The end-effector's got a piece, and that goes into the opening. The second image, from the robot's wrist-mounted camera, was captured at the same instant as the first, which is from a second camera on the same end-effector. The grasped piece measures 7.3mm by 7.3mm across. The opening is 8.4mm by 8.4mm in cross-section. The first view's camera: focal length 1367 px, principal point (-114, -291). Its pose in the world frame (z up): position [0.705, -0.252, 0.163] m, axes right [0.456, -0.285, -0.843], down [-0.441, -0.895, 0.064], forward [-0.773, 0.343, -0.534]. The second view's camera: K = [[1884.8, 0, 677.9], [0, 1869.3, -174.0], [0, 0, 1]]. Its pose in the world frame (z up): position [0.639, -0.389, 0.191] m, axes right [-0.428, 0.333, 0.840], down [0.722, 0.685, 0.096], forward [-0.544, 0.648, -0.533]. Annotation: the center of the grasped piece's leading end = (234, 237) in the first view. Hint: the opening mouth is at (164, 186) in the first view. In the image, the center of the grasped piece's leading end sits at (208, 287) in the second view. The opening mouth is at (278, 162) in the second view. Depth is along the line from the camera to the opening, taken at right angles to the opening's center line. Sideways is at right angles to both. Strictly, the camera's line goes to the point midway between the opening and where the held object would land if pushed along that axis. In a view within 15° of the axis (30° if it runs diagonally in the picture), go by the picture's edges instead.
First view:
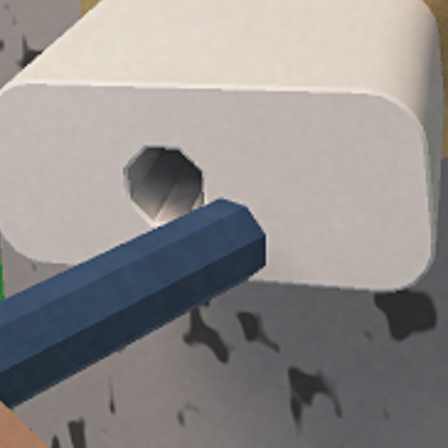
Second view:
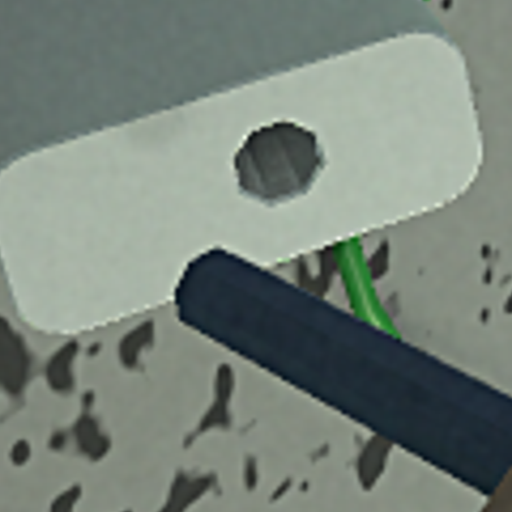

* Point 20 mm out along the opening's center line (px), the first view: (123, 256)
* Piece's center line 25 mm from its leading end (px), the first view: (65, 324)
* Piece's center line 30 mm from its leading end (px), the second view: (425, 405)
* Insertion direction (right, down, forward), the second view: [-0.39, -0.30, 0.87]
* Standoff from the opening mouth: 16.0 mm
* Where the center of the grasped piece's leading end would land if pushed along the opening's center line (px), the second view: (179, 204)
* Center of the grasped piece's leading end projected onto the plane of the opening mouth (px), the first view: (258, 182)

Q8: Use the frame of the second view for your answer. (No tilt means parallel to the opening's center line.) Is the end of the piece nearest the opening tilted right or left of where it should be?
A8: left

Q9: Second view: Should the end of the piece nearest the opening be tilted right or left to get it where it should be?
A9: right

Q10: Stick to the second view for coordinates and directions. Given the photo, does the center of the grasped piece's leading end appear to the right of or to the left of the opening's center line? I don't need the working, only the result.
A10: Left

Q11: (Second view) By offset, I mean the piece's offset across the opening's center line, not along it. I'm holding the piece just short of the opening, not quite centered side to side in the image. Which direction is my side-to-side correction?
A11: Rightward.

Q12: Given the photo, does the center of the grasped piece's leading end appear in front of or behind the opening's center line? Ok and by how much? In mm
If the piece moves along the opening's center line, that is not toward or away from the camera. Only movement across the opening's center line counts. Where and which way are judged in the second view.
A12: 0.0 mm

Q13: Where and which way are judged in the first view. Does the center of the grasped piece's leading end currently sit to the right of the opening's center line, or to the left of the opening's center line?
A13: Right
